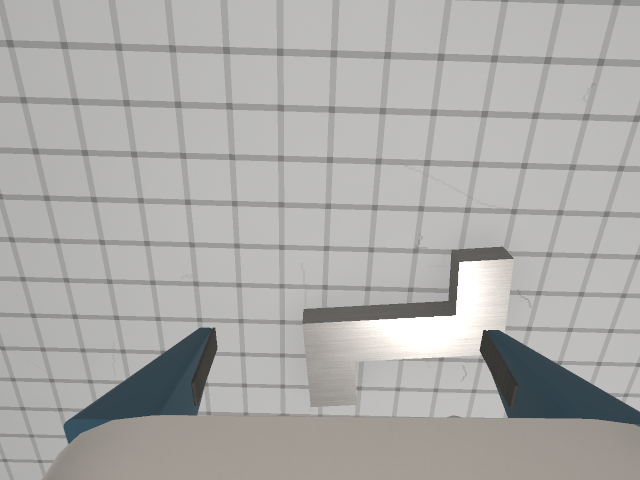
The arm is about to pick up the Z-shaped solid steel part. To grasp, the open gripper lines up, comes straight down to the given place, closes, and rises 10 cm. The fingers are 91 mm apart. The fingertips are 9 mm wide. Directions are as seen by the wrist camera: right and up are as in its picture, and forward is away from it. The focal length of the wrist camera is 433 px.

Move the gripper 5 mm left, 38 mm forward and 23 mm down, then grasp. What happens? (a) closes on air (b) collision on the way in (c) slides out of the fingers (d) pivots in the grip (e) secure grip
e

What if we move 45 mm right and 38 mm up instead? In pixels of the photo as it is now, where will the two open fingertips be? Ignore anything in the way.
(347, 227) and (612, 229)

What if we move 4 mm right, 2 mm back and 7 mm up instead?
(227, 319) and (495, 321)

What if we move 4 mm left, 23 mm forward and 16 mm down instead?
(219, 366) and (449, 368)

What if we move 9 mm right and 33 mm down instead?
(242, 433) and (507, 436)

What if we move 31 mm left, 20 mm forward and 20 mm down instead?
(149, 377) and (383, 379)
